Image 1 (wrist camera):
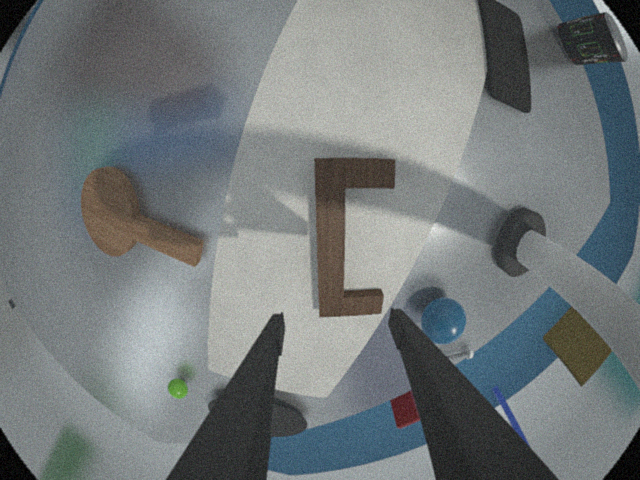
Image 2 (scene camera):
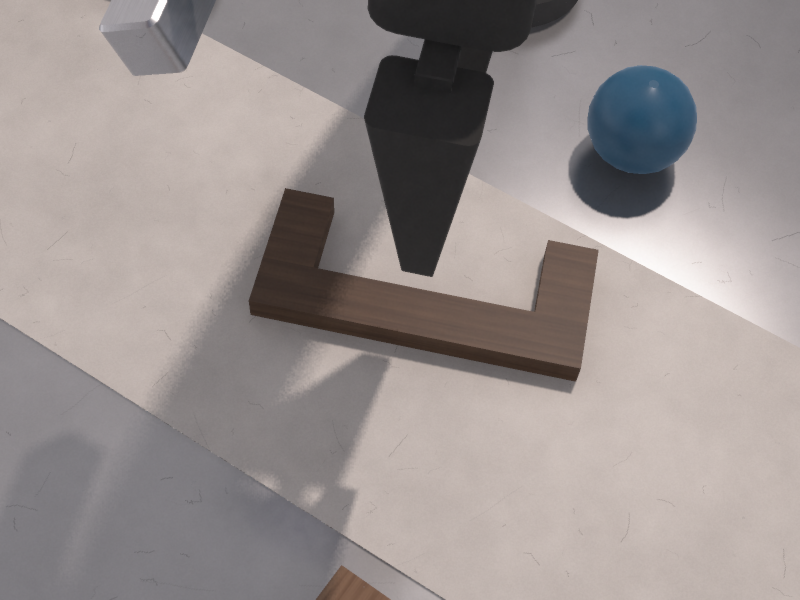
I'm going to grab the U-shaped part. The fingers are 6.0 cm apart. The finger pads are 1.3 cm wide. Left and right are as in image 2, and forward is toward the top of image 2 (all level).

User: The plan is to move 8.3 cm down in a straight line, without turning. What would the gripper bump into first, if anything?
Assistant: Nothing
